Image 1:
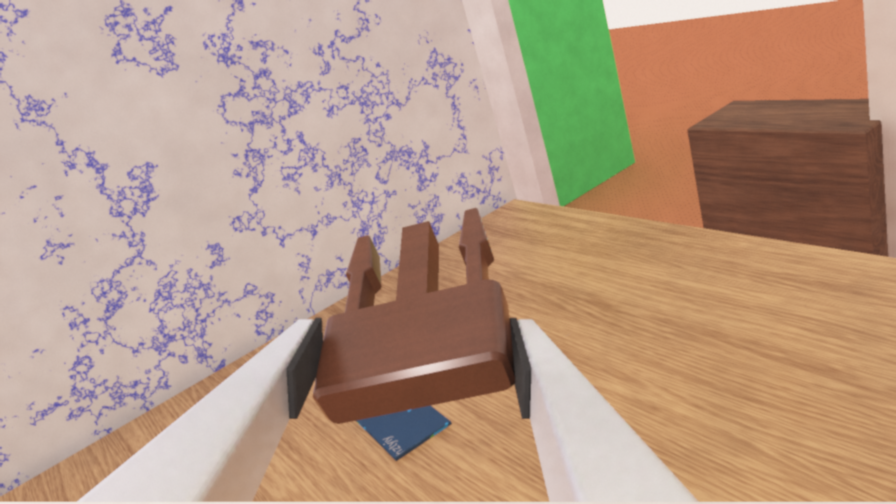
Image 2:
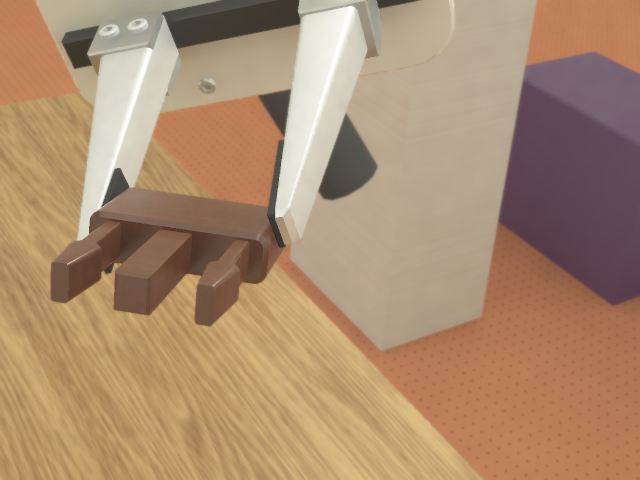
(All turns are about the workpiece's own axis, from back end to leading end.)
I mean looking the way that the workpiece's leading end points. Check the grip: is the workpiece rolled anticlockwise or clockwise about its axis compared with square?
Anticlockwise
